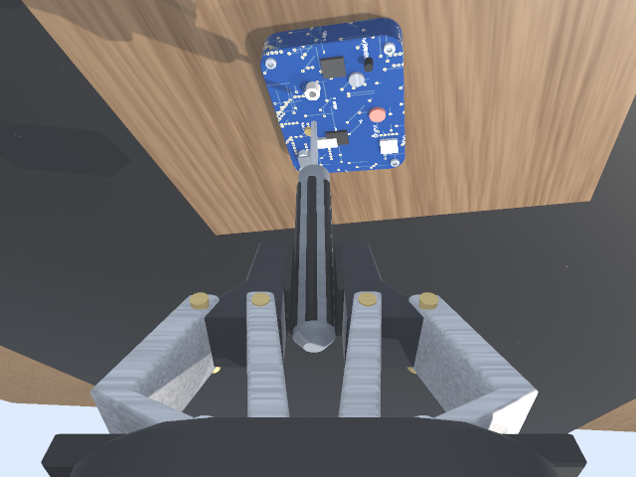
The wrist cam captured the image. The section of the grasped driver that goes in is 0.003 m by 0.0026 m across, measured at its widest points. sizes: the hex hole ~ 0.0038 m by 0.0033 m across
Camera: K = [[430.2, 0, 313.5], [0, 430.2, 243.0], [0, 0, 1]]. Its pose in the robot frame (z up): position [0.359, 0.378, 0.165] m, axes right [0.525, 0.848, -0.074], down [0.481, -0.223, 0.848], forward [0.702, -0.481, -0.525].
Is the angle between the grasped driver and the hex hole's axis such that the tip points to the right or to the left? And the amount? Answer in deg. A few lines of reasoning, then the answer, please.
Tip at [314, 123]
50 mm back along its center line: [314, 204]
If it were straight, that would be at [304, 217]
The difference has a component of 8.3 px to the right
At about 2.74 px/mm, that's 8.3 / 2.74 = 3.0 mm
Its tail end leans asin(3.0 / 50) = 3° that way, so its tip points to the left
So: left, 3 deg

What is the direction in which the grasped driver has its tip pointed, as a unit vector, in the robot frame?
[0.09, -0.14, -0.99]

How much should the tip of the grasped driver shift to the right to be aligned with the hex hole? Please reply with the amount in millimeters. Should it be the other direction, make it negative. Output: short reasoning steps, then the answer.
Tip at [314, 123], hex hole at [312, 94]
Gap along the axis ≈ 13.9 mm
Pushed straight in, it lands at [316, 101]
Its miss has a component of 4.7 px to the right
Scale that way ≈ 2.24 px/mm
Offset = 4.7 / 2.24 = 2.1 mm
So: -2.1

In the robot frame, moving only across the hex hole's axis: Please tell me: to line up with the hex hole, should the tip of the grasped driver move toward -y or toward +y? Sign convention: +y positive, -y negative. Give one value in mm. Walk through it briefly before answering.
Move to the right ≈ -2.1 mm, along [0.60, 0.80, 0.00]
Move away from the viewer ≈ -3.4 mm, along [0.80, -0.60, 0.00]
y: -2.1 × 0.8 + -3.4 × -0.6 = 0.4 mm
So: +0.4

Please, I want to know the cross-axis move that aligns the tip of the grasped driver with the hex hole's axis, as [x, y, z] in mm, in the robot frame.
[-4.0, 0.4, 0.0]

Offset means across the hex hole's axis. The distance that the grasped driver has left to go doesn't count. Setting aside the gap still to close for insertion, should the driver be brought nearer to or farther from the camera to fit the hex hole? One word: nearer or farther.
nearer

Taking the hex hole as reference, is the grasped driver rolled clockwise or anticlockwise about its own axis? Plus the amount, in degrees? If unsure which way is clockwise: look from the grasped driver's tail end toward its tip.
Unclear from this view: somewhere between 42 deg clockwise and 0 deg. I'd look again from closer, or from another side.

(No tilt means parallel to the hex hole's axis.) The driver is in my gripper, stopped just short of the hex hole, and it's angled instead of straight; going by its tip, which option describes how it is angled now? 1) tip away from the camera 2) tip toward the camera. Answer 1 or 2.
1

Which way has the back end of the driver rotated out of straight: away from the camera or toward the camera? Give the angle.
Toward the camera, 9°

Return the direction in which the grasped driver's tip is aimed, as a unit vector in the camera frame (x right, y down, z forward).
[0.00, -0.76, 0.64]

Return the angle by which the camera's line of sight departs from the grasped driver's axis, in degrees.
34 deg

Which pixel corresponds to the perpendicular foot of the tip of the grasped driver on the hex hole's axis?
[309, 116]

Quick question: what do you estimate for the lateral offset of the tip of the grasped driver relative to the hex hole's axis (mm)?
4.0 mm
